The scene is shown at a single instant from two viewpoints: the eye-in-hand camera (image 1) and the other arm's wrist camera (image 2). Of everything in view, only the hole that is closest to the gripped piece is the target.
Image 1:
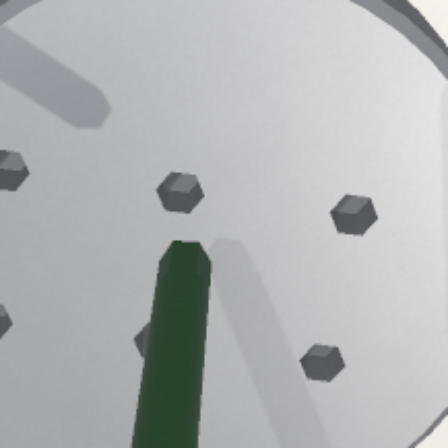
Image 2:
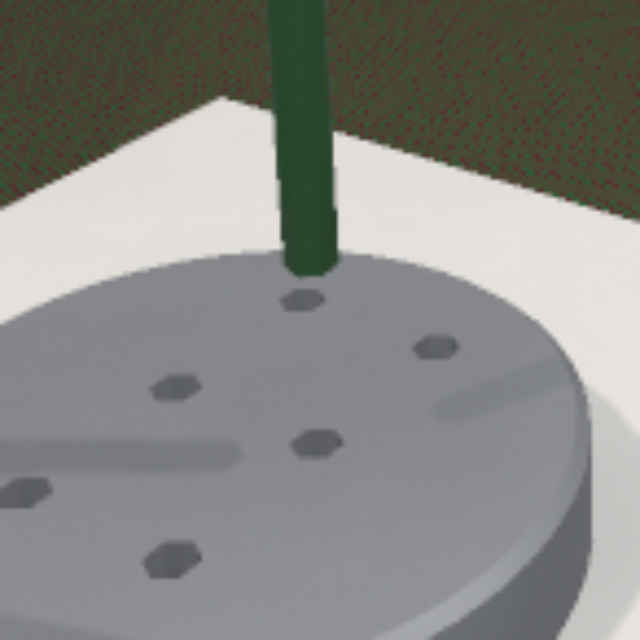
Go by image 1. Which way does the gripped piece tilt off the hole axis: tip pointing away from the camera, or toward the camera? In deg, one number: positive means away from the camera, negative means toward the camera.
0
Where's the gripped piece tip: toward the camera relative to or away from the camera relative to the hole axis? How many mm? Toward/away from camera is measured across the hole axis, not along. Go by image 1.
toward, 2.5 mm
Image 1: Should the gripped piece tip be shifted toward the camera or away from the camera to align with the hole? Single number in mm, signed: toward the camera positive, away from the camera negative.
-2.5
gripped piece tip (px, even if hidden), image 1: (185,260)
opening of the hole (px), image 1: (180,192)
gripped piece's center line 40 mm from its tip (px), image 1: (167,416)
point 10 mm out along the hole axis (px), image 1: (180,219)
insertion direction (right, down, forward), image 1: [0.03, -0.42, 0.91]
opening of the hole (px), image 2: (316,443)
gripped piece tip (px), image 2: (311,267)
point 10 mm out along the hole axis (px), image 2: (310,383)
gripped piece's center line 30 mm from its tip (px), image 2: (298,47)
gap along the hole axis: 29.1 mm
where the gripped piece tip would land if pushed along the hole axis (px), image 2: (331,449)
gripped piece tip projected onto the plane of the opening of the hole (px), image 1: (183,177)
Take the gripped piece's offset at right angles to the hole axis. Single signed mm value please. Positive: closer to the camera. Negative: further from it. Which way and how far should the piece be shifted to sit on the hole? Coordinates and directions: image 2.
-1.8
